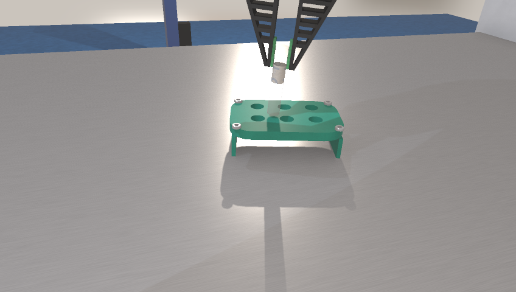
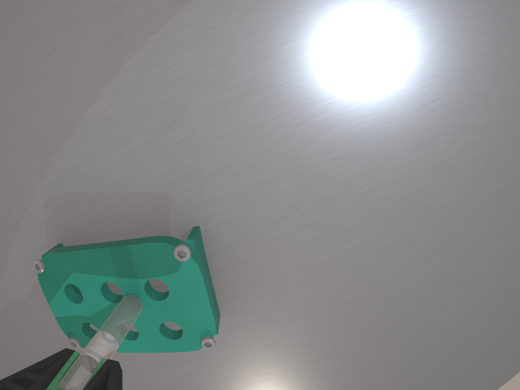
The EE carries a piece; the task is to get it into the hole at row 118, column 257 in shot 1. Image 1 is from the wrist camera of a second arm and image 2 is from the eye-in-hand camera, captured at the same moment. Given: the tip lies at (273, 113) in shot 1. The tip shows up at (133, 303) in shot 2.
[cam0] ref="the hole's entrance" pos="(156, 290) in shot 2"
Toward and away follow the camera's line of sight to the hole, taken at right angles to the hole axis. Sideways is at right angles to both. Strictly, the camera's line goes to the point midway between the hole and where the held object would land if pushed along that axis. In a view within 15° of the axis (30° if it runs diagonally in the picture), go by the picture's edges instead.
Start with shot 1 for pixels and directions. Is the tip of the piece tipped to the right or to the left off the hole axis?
Left
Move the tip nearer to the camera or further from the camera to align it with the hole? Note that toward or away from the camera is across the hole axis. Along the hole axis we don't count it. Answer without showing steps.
Nearer
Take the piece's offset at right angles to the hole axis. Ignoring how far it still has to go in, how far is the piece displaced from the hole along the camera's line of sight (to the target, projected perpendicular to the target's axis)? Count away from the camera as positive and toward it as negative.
+5 mm
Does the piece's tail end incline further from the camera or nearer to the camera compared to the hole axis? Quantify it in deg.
0.6° nearer
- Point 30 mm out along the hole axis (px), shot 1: (259, 80)
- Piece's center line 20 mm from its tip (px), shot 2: (113, 331)
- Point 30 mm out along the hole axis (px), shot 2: (133, 336)
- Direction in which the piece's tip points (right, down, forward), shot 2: [0.02, -0.24, 0.97]
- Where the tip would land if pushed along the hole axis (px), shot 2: (135, 300)
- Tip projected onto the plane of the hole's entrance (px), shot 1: (272, 115)
